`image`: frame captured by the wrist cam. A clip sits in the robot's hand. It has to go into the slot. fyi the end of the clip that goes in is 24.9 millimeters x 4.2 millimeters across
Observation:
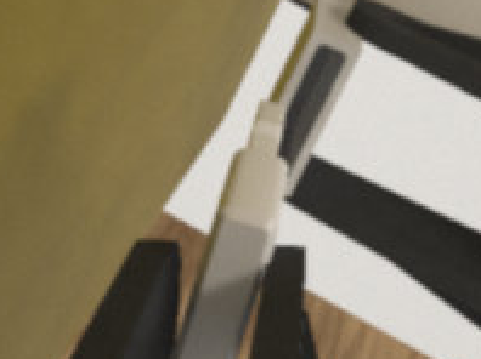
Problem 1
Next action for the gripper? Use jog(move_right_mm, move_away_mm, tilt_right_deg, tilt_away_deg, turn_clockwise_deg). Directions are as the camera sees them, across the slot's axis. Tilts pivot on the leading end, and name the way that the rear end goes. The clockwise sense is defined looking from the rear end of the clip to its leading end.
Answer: jog(6.2, -5.6, 0, 0, 8)

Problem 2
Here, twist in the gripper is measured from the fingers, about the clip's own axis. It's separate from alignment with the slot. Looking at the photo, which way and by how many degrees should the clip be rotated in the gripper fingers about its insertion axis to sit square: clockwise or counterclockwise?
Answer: counterclockwise, 14.6°

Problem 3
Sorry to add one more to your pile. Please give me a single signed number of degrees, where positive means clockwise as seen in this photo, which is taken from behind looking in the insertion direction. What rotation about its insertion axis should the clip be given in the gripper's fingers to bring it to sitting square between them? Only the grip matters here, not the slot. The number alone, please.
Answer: -14.6
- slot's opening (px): (301, 115)
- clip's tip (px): (253, 166)
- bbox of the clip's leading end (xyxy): [221, 98, 286, 231]
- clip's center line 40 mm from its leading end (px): (213, 329)
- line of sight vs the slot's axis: 22.5°
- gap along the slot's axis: 10 mm
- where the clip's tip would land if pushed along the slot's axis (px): (260, 138)
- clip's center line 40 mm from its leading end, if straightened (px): (214, 328)
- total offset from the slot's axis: 8 mm
